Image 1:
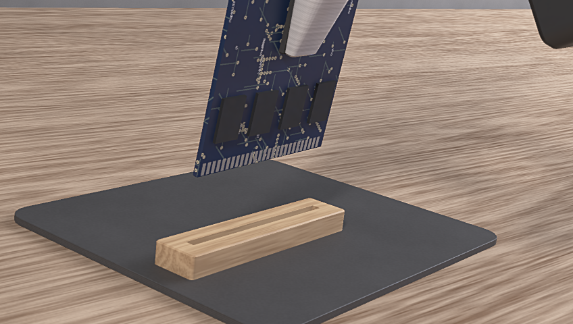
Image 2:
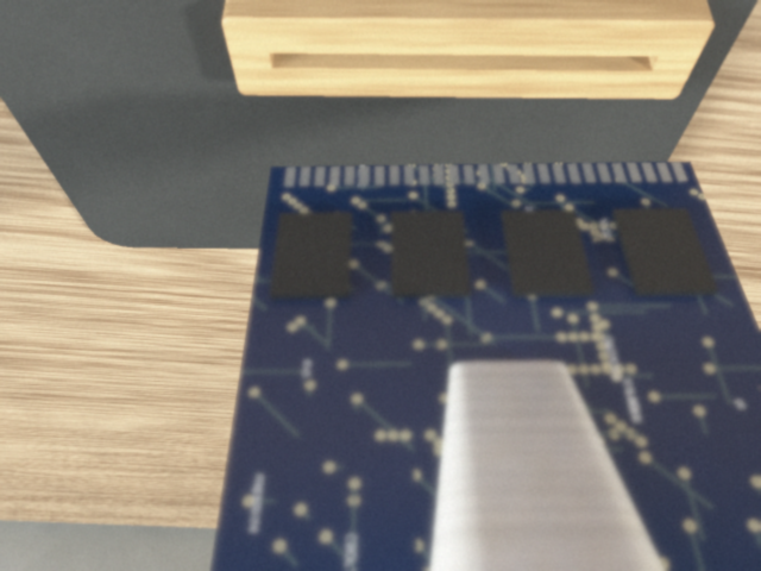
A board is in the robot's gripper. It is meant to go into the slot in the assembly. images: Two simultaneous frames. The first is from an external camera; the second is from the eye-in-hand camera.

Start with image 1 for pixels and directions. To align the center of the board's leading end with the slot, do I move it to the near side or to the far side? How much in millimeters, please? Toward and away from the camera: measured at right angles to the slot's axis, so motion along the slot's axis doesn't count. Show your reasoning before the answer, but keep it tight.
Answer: Image 1: leading end at (261,160), slot at (258,223)
Image 2: leading end at (478,167), slot at (462,62)
Let g be the gap along the axis, d the offset away from image 1's camera, and s the offset to the right in image 1
s ≈ -0.9 mm
In image 1 it looks 18.6 mm out along the axis: 0.94 g + 0.33 d = 18.6
In image 2 it looks 1.4 mm across the axis (right is positive): -0.86 d - 0.51 s = 1.4
Solving: g = 20.2 mm, d = -1.1 mm
So: Far side, 1.1 mm
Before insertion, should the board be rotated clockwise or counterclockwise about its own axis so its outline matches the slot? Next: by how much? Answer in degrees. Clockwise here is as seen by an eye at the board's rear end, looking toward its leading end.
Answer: Clockwise, 1 degree
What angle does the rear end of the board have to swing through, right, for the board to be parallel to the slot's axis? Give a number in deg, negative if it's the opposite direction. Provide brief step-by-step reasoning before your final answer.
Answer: Leading end at (261,160)
30 mm back along its center line: (284,64)
If it were straight, that would be at (272,59)
The difference has a component of 12.0 px right
At about 3.52 px/mm, that's 12.0 / 3.52 = 3.4 mm
Its rear end leans asin(3.4 / 30) = 7° that way, so its leading end points left
So: -7
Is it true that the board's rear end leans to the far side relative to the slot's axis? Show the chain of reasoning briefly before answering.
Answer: Leading end at (261,160)
30 mm back along its center line: (284,64)
If it were straight, that would be at (272,59)
The difference has a component of 1.9 px to the near side
At about 0.58 px/mm, that's 1.9 / 0.58 = 3.3 mm
Its rear end leans asin(3.3 / 30) = 6° that way, so its leading end points to the far side
So: No
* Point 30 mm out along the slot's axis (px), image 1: (268,127)
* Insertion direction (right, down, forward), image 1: [-0.11, 0.96, 0.26]
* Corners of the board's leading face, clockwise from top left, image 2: (277,165), (683,160), (679,169), (278,174)
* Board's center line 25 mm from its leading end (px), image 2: (497,316)
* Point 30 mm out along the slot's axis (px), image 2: (472,227)
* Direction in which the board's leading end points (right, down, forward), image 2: [0.00, -0.79, 0.62]
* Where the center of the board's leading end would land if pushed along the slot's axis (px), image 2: (471,62)
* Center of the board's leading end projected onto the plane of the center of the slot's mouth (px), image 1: (254,224)
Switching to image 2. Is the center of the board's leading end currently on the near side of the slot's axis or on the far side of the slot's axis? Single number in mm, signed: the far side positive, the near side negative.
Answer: 0.2
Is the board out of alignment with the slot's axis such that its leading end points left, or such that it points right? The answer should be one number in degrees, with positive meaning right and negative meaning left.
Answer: -2
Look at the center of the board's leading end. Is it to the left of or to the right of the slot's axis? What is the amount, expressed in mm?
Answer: Right, 1.4 mm
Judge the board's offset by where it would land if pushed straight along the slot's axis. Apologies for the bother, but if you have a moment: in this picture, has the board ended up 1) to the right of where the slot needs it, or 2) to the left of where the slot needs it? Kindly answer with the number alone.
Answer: 1
